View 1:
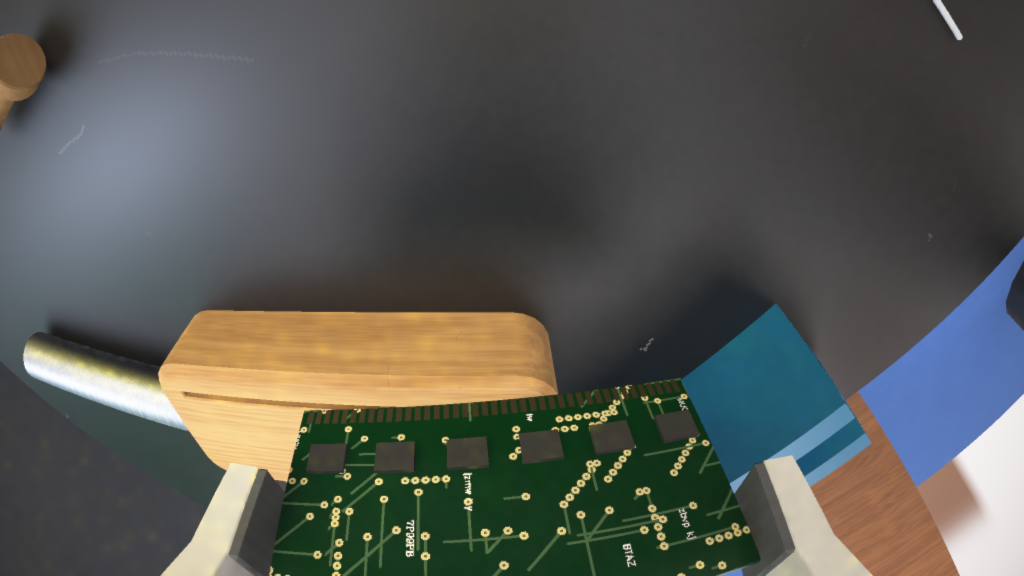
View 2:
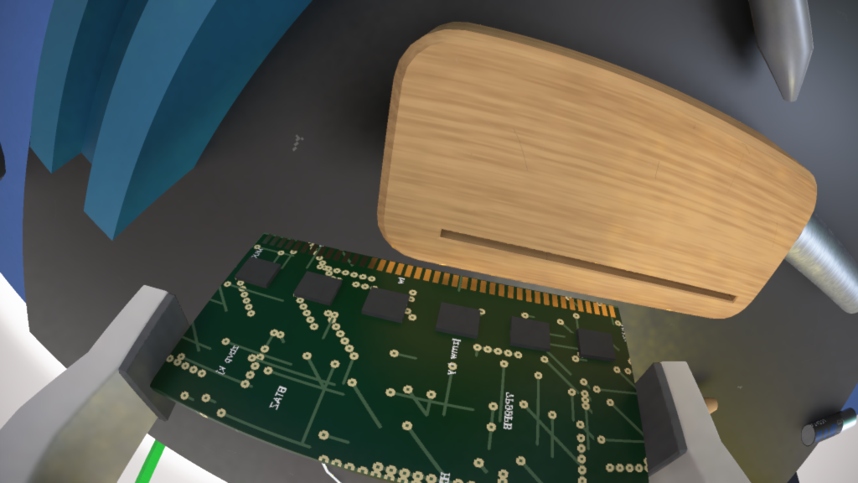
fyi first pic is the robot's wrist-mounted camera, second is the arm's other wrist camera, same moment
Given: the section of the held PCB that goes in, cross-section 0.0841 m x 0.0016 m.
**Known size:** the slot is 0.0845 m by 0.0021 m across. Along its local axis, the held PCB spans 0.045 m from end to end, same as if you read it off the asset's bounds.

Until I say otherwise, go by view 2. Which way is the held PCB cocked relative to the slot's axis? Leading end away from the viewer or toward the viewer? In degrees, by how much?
away, 1°
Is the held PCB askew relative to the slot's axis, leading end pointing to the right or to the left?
right
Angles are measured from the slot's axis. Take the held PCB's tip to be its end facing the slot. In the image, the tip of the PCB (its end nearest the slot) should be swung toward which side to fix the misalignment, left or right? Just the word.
left
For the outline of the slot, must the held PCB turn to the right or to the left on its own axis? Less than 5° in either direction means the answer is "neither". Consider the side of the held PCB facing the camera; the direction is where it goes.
neither
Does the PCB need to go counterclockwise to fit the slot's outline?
No
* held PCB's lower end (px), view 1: [493, 402]
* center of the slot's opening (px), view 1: [321, 407]
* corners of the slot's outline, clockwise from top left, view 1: [186, 392], [492, 408], [492, 414], [189, 398]
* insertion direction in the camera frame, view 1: [-0.05, -0.58, 0.81]
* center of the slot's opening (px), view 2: [618, 273]
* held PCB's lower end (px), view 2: [437, 272]
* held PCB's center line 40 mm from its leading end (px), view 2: [392, 447]
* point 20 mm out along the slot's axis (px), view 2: [640, 340]
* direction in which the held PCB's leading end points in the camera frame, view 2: [0.18, -0.59, 0.79]
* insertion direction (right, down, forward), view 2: [0.13, -0.60, 0.79]
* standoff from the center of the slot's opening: 3.6 mm
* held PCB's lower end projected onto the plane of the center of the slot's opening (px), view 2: [439, 262]
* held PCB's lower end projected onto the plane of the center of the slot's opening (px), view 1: [493, 389]
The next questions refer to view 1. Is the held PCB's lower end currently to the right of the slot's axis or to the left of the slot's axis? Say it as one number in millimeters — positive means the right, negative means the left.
38.1
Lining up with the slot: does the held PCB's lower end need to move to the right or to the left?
left
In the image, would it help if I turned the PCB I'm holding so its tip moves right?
Yes
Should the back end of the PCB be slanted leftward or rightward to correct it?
It should be slanted leftward.
